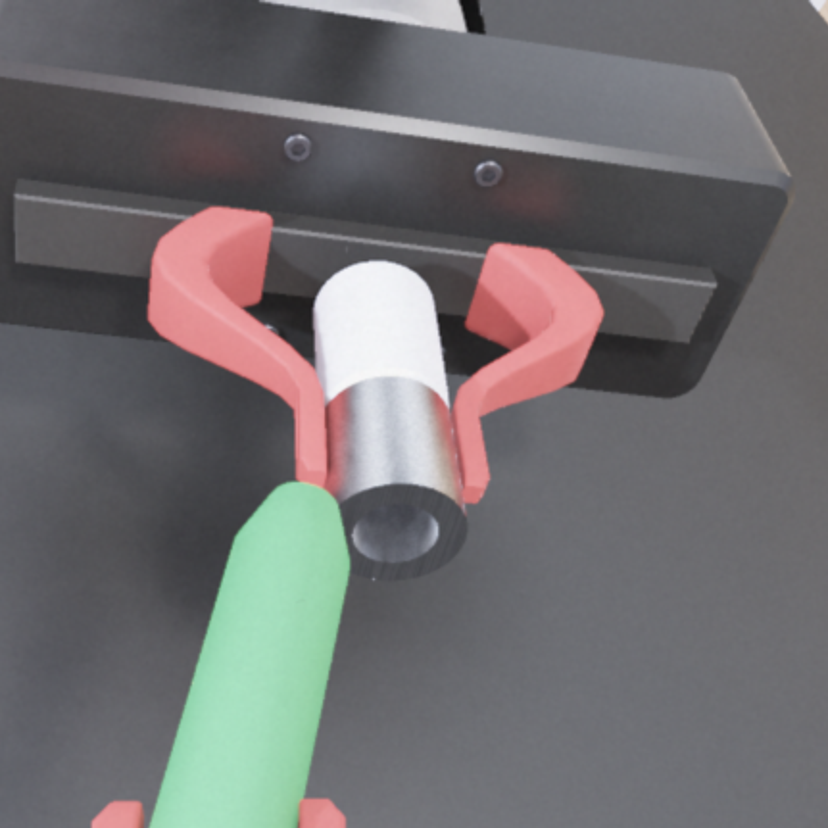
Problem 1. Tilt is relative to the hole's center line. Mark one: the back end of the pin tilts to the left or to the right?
left

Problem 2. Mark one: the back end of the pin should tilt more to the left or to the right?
right

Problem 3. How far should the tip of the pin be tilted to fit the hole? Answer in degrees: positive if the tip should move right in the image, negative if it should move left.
-11°

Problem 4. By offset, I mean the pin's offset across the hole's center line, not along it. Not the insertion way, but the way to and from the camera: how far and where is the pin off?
38.0 mm too close to the camera

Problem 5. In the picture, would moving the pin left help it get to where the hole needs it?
No

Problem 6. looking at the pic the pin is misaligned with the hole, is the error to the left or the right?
to the left
